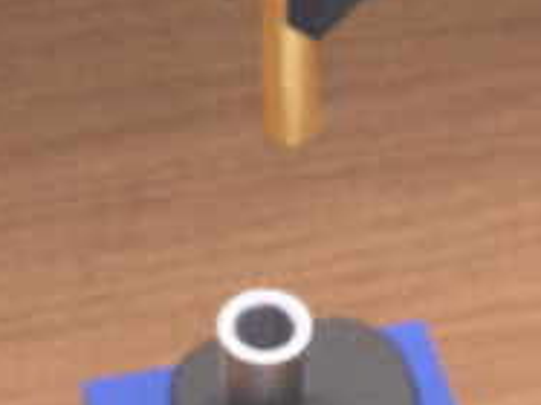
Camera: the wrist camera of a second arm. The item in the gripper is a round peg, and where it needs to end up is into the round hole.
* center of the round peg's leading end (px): [291, 131]
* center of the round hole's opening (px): [264, 326]
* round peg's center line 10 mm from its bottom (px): [290, 72]
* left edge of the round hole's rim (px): [233, 325]
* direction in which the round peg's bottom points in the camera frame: [-0.03, 0.63, 0.77]
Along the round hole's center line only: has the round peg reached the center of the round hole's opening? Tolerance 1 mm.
no
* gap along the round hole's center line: 40.2 mm
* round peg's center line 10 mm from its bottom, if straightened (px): [292, 73]
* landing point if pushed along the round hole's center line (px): [286, 333]
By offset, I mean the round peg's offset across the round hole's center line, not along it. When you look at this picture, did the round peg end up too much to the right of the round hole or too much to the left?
right
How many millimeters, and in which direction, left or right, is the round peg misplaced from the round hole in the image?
3.0 mm, right
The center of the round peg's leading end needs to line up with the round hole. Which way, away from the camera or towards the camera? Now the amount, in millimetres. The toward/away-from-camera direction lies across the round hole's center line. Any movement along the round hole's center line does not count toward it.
1.3 mm away
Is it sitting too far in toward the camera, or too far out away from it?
Too far in toward the camera
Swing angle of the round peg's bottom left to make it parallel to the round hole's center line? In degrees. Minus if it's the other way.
2
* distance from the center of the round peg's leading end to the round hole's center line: 3.3 mm
